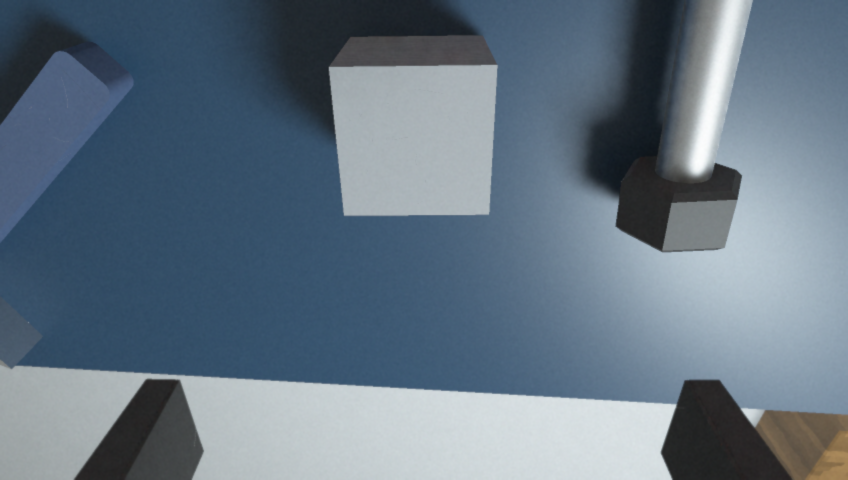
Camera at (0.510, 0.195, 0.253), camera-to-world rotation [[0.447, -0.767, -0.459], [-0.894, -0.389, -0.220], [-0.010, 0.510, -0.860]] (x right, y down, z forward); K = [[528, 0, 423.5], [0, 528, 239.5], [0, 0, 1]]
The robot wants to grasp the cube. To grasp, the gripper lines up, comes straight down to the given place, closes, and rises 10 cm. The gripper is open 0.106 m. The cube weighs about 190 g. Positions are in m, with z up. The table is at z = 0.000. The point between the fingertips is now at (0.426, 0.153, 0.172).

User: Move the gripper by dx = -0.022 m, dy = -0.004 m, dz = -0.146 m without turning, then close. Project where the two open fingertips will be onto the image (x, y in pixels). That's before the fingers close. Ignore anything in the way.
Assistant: (306, 205) and (527, 204)

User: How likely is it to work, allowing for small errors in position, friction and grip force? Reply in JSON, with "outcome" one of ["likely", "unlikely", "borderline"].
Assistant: {"outcome": "unlikely"}

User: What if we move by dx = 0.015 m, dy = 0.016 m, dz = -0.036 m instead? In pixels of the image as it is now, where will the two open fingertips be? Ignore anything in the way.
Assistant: (198, 251) and (606, 250)
